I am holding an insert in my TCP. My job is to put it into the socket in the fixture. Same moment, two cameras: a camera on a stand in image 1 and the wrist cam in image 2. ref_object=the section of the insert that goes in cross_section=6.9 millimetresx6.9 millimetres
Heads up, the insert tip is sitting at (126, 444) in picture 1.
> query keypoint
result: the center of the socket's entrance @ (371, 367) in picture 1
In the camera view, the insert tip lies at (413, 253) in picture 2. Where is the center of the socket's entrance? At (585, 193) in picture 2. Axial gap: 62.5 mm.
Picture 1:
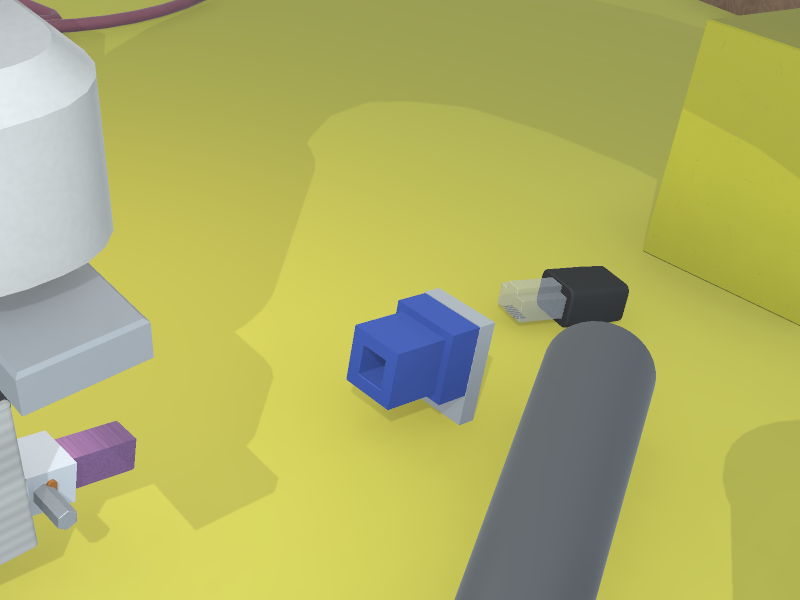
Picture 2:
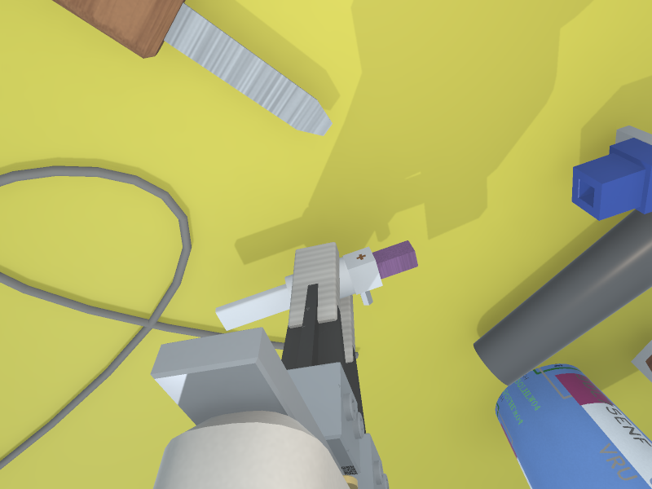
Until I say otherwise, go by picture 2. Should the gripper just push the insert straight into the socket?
Yes. It's lined up and straight, so push it straight in.
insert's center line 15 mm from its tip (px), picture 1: (53, 467)
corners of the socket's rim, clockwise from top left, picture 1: (363, 345), (385, 360), (379, 389), (358, 373)
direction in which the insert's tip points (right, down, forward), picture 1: [0.73, -0.20, 0.66]
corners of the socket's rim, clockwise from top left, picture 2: (579, 179), (594, 188), (592, 207), (578, 197)
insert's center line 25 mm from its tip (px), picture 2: (344, 276)
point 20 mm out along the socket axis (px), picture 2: (530, 212)
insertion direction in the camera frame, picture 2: [0.95, -0.33, -0.02]
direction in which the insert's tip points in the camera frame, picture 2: [0.94, -0.33, -0.02]
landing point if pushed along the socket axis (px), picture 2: (586, 193)
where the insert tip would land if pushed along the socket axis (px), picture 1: (371, 366)

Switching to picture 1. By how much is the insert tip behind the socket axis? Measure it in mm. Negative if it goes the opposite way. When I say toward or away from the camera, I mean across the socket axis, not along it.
-0.1

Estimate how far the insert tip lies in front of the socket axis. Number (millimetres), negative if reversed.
+0.1
